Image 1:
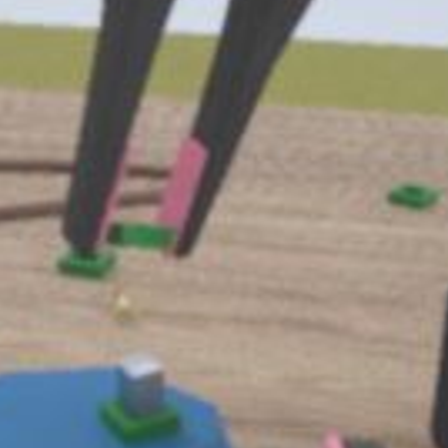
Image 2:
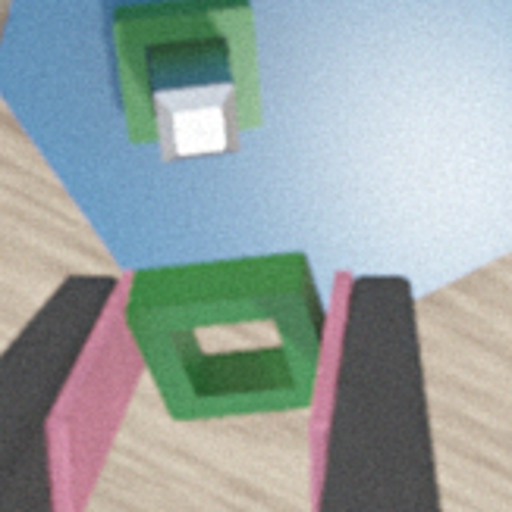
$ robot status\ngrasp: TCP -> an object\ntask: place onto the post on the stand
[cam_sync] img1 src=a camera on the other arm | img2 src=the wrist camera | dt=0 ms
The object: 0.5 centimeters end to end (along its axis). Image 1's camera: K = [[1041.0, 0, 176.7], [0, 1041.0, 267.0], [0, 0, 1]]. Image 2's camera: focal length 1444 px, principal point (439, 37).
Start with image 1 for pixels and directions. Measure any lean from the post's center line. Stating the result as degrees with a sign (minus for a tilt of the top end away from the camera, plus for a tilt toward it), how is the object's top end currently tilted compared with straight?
-19°

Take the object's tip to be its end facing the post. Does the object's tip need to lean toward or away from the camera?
It needs to lean away from the camera.

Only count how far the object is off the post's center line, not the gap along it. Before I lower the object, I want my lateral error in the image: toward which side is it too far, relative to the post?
The left.

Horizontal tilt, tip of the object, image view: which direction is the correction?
Right

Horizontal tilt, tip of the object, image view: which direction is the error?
Left

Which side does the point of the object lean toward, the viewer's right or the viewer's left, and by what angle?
The viewer's left, 5°

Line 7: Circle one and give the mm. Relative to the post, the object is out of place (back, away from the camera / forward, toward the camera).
Back, away from the camera, 3.6 mm

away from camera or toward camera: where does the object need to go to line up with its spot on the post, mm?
toward camera, 3.6 mm

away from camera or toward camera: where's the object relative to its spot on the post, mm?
away from camera, 3.6 mm
